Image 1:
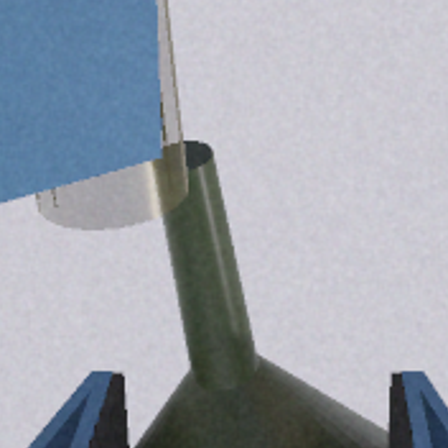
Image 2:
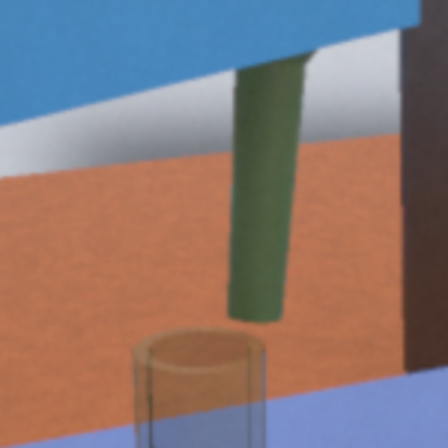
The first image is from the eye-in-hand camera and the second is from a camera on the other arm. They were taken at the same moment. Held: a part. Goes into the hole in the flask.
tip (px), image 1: (182, 156)
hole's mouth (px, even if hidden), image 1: (113, 194)
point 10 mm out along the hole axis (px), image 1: (125, 272)
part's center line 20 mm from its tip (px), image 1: (209, 288)
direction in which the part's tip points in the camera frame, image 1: [-0.10, -0.84, -0.53]
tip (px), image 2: (254, 316)
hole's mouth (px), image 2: (199, 348)
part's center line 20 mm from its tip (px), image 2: (264, 167)
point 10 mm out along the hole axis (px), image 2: (197, 271)
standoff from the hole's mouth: 0.6 mm
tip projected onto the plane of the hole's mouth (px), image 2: (254, 321)
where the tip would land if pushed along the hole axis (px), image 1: (181, 151)

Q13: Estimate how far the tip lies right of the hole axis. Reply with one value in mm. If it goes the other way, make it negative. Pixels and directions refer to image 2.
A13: 7.2

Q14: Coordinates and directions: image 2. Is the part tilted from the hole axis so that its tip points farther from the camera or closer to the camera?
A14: closer

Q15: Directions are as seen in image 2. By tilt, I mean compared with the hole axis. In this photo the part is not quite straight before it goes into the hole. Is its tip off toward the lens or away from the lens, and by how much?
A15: Toward the lens, 5.6°

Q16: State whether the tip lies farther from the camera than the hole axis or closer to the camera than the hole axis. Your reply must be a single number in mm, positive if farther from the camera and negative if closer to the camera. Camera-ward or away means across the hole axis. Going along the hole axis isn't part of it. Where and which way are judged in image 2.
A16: 10.2

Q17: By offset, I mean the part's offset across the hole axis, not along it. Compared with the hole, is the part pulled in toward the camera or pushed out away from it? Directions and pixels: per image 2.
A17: Pushed out

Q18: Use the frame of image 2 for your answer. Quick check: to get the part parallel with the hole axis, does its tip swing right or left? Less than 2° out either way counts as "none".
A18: right

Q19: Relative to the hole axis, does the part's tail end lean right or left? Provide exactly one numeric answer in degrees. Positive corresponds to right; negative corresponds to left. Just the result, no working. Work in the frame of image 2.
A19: 3.9
